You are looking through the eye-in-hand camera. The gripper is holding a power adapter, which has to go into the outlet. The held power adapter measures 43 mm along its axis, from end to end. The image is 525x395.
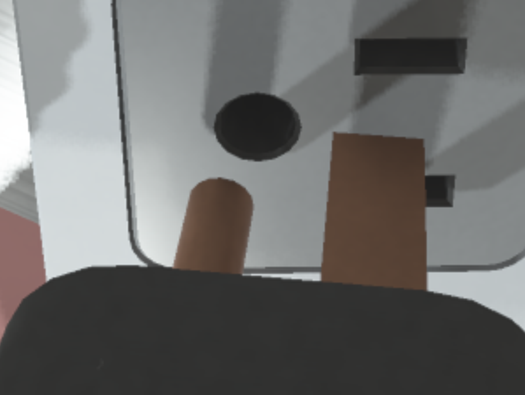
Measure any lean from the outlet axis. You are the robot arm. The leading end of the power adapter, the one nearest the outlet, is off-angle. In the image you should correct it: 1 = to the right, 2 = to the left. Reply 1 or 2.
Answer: 2
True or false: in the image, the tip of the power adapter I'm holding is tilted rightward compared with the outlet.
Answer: True
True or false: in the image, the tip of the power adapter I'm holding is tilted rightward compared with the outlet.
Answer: True
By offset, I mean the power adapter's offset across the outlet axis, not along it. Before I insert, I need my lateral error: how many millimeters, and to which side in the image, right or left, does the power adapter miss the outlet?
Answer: 2.9 mm, left
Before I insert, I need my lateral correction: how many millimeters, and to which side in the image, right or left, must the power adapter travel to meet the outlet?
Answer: 2.9 mm, right
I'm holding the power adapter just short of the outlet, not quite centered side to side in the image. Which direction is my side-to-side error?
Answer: Leftward.
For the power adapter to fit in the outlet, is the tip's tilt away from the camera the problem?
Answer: Yes
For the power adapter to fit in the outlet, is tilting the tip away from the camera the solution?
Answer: No
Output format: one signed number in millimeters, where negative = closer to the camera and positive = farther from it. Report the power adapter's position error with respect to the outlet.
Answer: 3.5
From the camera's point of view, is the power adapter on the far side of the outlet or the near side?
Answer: The far side
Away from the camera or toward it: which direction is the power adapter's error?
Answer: Away from the camera.
